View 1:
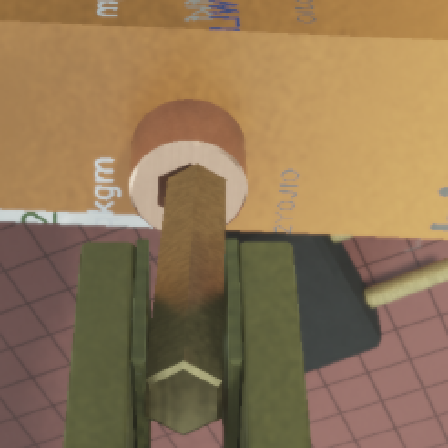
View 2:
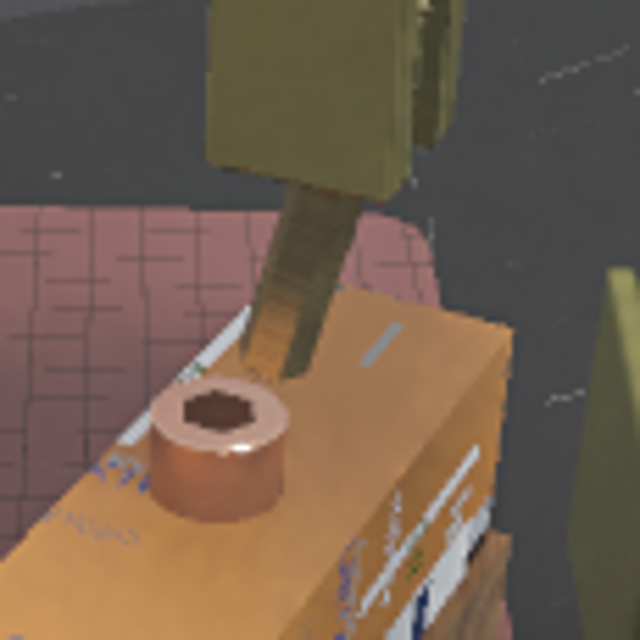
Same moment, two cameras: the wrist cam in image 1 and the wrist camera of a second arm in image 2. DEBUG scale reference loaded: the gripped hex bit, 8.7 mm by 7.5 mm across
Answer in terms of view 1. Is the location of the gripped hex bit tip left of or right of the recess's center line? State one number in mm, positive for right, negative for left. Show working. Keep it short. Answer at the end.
Leading end at [196, 192], recess at [188, 191]
Gap along the axis ≈ 9.0 mm
Pushed straight in, it lands at [196, 152]
Its miss has a component of 8.3 px right
Scale that way ≈ 7.36 px/mm
Offset = 8.3 / 7.36 = 1.1 mm
So: 1.1

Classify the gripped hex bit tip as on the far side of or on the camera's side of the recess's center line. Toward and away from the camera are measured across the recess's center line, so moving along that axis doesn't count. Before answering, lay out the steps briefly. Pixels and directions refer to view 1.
View 1: leading end at [196, 192], recess at [188, 191]
View 2: leading end at [271, 363], recess at [218, 411]
Let g be the gap along the axis, d the offset away from view 1's camera, and s the offset to the right in view 1
s ≈ 1.1 mm
In view 1 it looks 0.1 mm out along the axis: 0.59 g + 0.8 d = 0.1
In view 2 it looks 5.8 mm out along the axis: 0.84 g + 0.19 d - 0.5 s = 5.8
Solving: g = 9.0 mm, d = -6.5 mm
So: Camera's side

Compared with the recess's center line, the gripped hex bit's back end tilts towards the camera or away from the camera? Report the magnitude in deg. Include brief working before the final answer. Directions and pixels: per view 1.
If it were straight, the gripped hex bit would be seen about 37° from end-on
It's seen about 25° from end-on
Its back end leans 37 - 25 = 12° towards the camera, so its leading end points away from the camera
So: 12° towards
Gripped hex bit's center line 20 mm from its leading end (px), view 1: [192, 264]
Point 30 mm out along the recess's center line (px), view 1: [188, 340]
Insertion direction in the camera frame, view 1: [0.01, -0.68, 0.74]
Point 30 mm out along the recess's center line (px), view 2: [231, 184]
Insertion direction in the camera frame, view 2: [-0.03, 0.83, 0.55]
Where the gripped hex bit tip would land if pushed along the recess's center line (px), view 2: [266, 429]
